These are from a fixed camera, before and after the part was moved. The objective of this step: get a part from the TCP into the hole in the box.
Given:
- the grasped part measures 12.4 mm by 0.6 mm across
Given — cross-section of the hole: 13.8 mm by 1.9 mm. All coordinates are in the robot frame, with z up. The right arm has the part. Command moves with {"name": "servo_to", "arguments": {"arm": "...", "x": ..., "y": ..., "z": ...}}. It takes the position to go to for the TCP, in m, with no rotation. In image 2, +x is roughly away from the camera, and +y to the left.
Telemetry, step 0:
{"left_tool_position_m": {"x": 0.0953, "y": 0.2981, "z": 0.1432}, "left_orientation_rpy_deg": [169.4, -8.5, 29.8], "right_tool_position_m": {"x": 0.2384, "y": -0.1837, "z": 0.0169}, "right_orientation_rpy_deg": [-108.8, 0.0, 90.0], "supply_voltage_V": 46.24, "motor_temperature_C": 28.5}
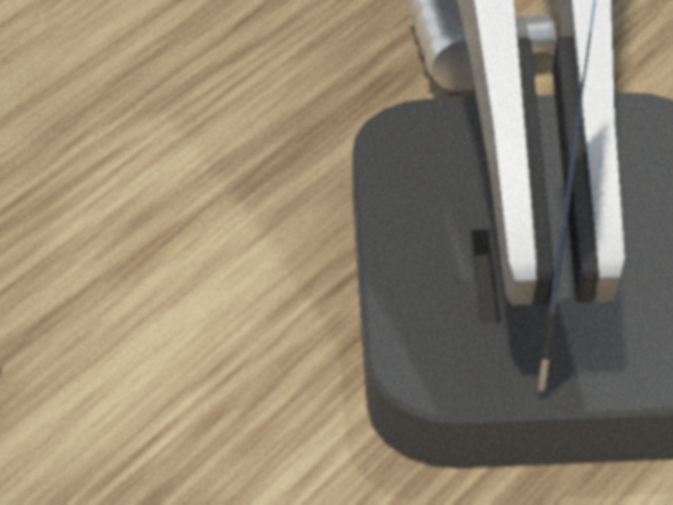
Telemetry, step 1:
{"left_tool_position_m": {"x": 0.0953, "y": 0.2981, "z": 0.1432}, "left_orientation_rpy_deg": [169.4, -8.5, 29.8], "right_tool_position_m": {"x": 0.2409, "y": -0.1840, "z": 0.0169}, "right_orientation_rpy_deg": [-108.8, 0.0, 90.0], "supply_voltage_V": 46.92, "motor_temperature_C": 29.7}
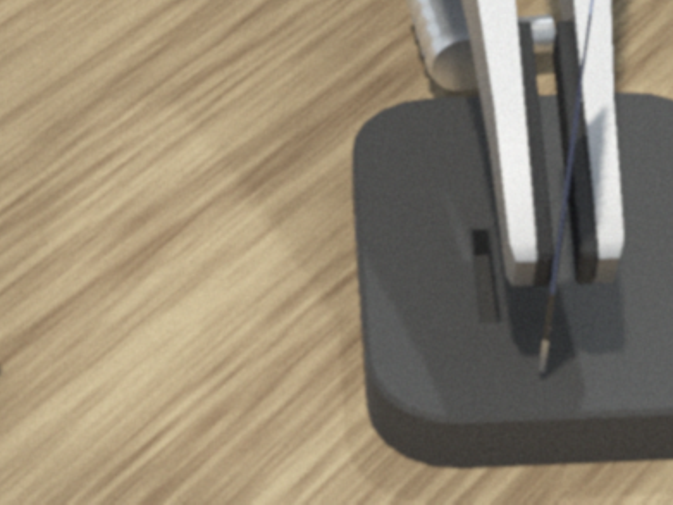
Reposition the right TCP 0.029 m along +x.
{"name": "servo_to", "arguments": {"arm": "right", "x": 0.2699, "y": -0.1840, "z": 0.0169}}
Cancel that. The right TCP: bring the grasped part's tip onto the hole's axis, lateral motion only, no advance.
{"name": "servo_to", "arguments": {"arm": "right", "x": 0.2501, "y": -0.1788, "z": 0.0169}}
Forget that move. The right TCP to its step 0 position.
{"name": "servo_to", "arguments": {"arm": "right", "x": 0.2384, "y": -0.1837, "z": 0.0169}}
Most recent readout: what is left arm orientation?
[169.4, -8.5, 29.8]
